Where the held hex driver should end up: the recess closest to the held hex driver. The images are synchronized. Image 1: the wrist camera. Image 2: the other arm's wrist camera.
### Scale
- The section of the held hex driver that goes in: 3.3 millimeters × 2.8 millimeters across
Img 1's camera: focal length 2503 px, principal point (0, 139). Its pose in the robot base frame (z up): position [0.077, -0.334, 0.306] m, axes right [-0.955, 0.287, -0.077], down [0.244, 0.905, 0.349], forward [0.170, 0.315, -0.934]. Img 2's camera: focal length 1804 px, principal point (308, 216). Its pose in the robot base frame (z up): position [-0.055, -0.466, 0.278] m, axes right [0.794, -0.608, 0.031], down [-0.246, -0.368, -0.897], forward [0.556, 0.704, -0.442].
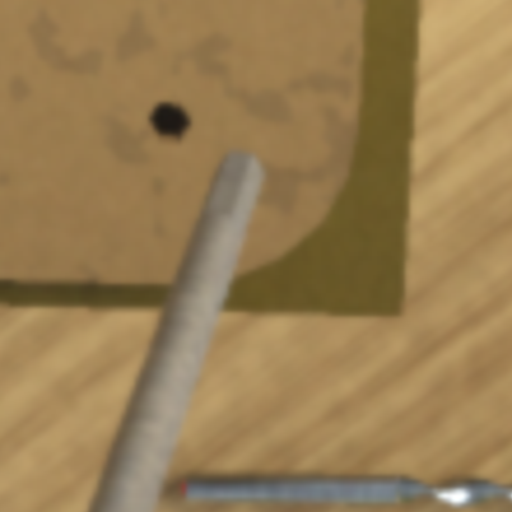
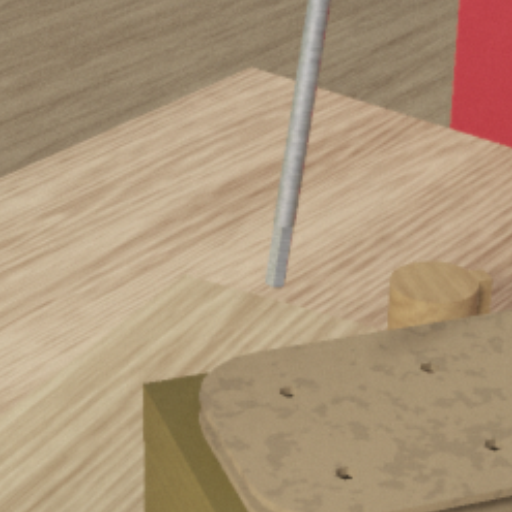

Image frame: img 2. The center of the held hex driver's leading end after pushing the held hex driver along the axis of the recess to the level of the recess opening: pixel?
(271, 413)

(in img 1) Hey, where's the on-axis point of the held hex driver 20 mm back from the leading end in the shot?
(192, 308)

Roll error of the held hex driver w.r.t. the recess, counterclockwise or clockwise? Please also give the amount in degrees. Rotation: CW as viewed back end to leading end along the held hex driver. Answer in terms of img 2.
0°

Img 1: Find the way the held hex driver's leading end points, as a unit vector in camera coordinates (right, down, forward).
[0.23, -0.41, 0.88]

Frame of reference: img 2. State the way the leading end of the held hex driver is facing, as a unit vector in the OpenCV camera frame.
[-0.15, 0.93, 0.32]

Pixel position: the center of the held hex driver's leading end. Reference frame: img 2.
(274, 284)

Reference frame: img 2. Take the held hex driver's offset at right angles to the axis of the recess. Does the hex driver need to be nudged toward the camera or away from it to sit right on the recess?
Away from it

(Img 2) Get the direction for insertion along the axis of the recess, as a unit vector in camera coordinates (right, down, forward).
[-0.03, 0.90, 0.44]

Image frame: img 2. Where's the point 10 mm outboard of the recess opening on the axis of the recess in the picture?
(291, 338)

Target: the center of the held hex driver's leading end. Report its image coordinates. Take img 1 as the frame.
(240, 170)

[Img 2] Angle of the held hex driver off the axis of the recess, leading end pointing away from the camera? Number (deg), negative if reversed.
-7

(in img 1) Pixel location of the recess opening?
(169, 122)

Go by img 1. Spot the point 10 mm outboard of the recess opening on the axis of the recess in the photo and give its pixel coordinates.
(167, 169)

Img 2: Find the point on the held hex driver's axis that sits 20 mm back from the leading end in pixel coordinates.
(294, 160)

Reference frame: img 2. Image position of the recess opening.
(289, 391)

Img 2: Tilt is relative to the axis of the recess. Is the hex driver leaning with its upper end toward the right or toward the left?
Its upper end is leaning toward the right.

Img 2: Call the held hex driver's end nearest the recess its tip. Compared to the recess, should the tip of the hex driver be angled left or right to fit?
Right.

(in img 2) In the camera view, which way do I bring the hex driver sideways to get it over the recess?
To the right

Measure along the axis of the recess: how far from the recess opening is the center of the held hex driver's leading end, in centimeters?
2.3 cm

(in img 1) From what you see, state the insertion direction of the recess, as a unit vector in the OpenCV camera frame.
[0.08, -0.35, 0.93]

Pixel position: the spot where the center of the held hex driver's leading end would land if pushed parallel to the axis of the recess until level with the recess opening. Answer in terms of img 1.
(236, 60)

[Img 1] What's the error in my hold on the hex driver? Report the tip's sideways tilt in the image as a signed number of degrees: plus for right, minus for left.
9°
